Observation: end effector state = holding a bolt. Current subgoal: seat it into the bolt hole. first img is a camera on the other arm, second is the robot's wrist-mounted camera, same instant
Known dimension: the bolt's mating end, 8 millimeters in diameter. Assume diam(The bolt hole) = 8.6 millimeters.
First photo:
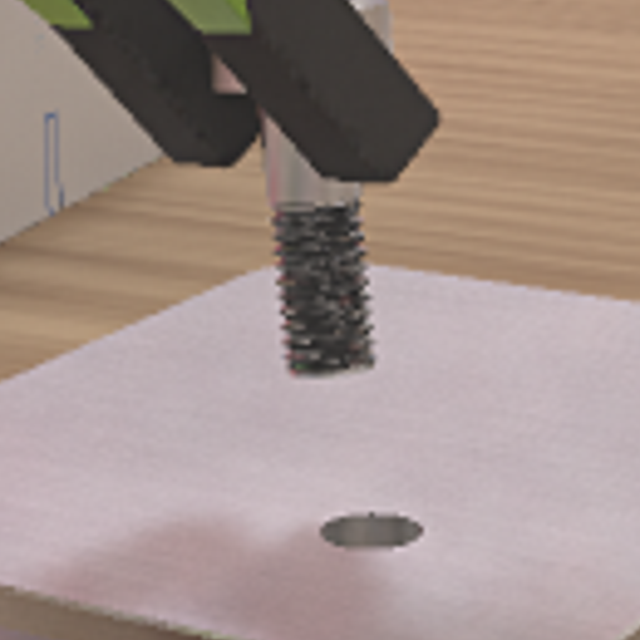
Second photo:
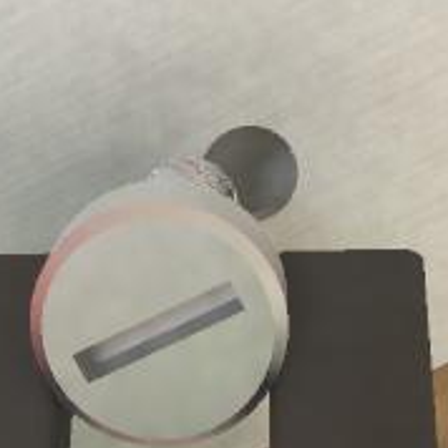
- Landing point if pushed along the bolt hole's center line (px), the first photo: (333, 509)
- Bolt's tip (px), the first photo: (331, 369)
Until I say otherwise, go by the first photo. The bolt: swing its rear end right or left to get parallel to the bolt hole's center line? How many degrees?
Right, 4 degrees
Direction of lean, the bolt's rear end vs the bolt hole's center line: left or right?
Left
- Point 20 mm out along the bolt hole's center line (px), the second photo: (278, 231)
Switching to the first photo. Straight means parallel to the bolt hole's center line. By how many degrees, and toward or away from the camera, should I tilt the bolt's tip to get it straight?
6 degrees, away from the camera.
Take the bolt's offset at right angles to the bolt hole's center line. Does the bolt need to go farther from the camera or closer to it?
Closer to the camera, by 5.3 mm.
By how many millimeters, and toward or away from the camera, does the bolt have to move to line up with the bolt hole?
5.3 mm toward the camera.
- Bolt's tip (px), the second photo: (188, 204)
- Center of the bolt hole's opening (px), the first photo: (371, 531)
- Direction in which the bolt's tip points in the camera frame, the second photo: [0.01, -0.35, 0.94]
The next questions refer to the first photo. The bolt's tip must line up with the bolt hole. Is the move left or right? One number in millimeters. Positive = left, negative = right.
-3.1
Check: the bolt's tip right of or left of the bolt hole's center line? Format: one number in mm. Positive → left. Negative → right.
3.1
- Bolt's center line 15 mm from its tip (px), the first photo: (313, 191)
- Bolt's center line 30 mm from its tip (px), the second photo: (159, 328)
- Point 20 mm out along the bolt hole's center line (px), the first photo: (367, 298)
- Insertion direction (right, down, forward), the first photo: [0.02, 0.96, 0.28]
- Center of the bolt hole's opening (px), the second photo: (249, 174)
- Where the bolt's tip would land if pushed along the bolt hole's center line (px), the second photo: (179, 171)
